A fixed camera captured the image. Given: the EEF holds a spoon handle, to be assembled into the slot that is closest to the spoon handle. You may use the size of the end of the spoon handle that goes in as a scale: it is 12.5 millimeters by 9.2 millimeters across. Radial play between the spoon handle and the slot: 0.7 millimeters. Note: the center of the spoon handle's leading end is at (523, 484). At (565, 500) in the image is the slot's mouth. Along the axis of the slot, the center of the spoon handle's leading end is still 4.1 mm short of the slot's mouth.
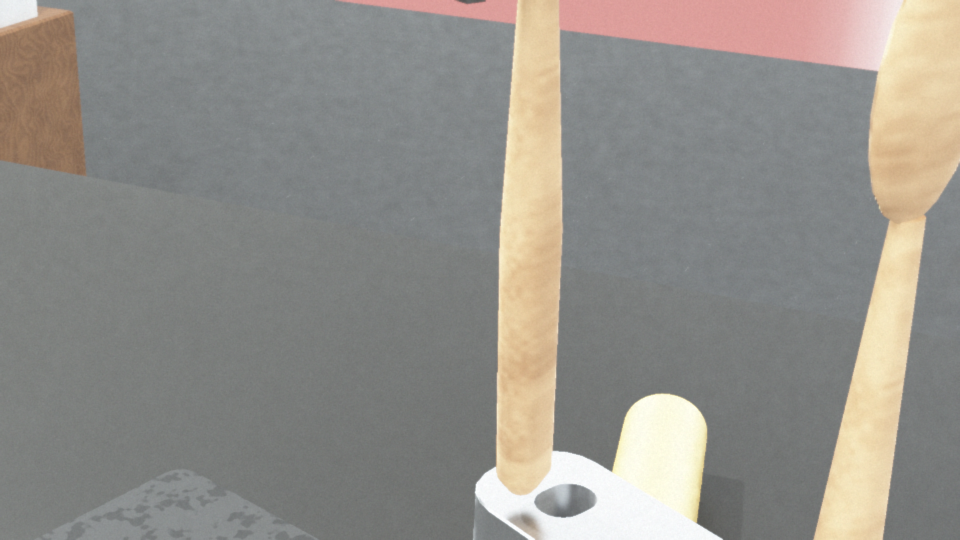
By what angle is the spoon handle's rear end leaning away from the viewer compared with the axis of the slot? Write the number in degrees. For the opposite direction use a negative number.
-9
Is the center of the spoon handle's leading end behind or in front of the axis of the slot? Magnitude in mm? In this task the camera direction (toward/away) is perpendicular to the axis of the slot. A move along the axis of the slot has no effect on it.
in front, 2 mm
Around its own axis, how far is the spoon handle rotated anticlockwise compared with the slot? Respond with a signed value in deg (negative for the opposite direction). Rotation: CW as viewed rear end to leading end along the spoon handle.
+11
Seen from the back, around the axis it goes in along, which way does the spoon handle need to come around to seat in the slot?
Clockwise
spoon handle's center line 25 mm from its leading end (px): (526, 386)
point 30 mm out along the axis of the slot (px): (576, 371)
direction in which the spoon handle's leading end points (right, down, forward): [0.00, 0.84, 0.54]
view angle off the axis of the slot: 57 degrees
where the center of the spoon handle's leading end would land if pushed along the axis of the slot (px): (522, 501)
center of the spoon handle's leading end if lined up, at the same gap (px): (567, 483)
